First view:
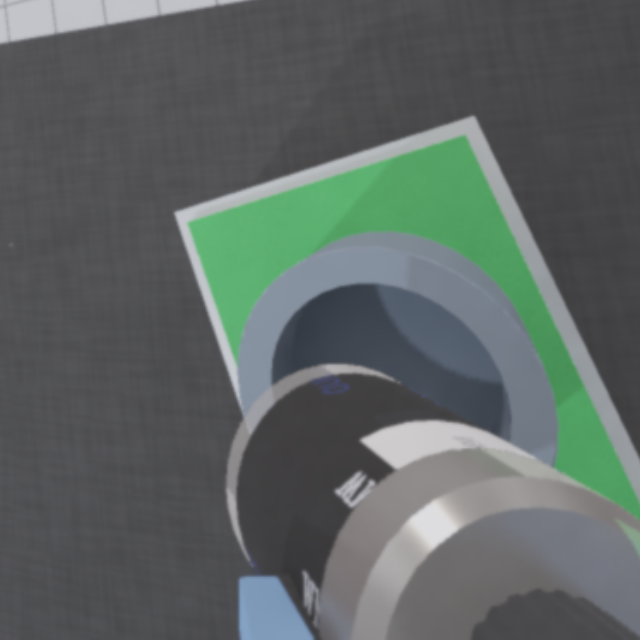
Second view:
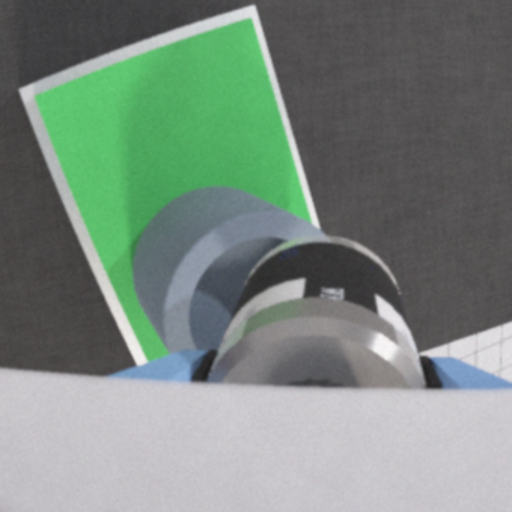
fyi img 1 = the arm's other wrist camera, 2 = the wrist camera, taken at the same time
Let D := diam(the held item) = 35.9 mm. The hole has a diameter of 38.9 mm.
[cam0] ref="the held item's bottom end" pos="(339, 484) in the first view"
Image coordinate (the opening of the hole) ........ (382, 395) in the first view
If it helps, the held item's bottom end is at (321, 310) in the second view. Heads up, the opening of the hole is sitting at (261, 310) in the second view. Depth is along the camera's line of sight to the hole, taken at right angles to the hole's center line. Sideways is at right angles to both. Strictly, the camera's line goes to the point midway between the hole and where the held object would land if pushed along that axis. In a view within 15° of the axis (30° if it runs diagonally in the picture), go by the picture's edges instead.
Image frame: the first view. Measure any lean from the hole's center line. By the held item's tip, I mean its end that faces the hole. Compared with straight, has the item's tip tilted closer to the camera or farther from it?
Farther from the camera.
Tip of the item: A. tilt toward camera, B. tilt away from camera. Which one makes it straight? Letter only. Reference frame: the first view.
A
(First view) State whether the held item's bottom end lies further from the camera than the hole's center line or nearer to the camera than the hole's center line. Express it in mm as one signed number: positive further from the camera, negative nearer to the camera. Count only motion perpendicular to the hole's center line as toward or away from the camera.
9.0
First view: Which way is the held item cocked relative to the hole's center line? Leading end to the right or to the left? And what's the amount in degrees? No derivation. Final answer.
left, 27°
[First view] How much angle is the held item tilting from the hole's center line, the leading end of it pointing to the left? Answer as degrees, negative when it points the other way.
27
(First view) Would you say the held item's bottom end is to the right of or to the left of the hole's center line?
left
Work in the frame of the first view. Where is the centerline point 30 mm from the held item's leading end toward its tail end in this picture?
(446, 589)
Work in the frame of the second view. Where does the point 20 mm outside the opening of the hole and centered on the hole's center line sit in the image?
(294, 339)
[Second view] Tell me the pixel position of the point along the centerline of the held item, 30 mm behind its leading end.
(317, 373)
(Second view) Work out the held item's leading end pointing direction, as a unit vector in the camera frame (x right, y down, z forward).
[0.02, -0.32, 0.95]
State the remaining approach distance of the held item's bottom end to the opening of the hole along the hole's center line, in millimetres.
23.3 mm
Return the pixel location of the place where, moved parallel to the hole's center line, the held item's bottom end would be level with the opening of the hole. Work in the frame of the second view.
(278, 279)
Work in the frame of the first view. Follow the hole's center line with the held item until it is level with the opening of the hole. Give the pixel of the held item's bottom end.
(356, 437)
